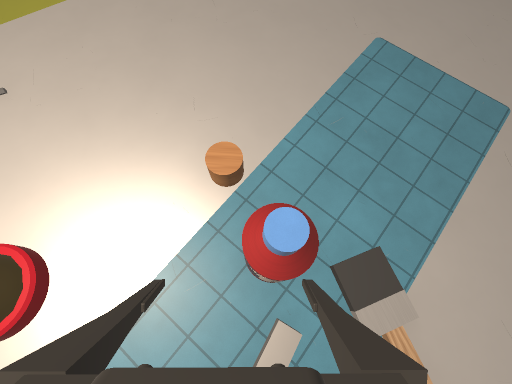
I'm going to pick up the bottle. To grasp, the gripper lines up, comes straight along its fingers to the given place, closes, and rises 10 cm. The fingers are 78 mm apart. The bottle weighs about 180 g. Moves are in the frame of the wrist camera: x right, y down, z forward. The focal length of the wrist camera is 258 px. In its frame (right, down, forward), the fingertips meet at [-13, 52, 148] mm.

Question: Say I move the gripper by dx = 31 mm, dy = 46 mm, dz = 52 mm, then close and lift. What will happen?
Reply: The fingers miss it, and close on air.

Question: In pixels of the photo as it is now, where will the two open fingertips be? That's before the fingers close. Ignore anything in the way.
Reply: [229, 317] and [330, 317]

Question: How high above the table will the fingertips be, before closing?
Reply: 57 mm
